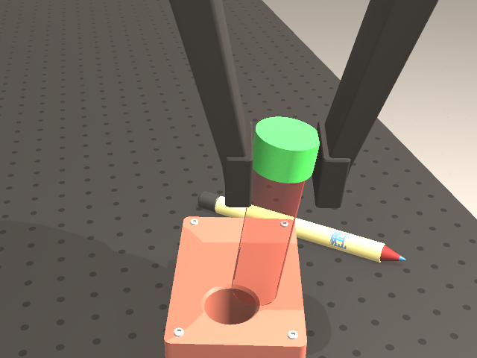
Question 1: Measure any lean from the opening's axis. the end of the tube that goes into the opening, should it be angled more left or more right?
right

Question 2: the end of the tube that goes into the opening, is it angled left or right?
left

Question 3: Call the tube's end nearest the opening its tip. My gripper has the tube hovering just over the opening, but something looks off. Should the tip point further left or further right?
Further right.

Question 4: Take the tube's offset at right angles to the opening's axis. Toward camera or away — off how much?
4 mm away from the camera.

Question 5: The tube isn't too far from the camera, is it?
Yes, it is.

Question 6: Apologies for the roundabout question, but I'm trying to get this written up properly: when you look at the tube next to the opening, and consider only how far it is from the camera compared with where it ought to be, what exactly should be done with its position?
Move it closer to the camera

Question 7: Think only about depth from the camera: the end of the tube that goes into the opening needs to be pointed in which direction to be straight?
Toward the camera

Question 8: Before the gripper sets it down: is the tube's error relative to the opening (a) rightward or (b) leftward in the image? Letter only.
a

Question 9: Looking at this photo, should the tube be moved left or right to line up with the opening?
It should be moved left.
